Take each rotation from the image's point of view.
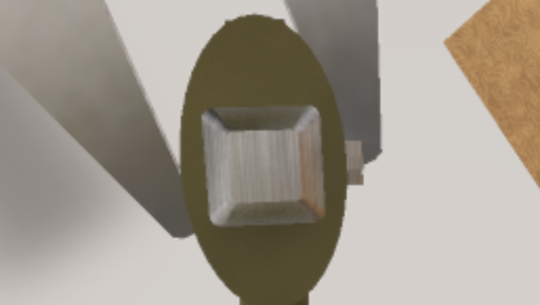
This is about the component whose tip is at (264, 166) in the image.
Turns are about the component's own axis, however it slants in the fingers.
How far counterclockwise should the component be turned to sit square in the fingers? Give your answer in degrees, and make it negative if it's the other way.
19.8
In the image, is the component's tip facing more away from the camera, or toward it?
Toward
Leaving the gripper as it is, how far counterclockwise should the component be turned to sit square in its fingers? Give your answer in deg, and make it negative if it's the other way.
19.8
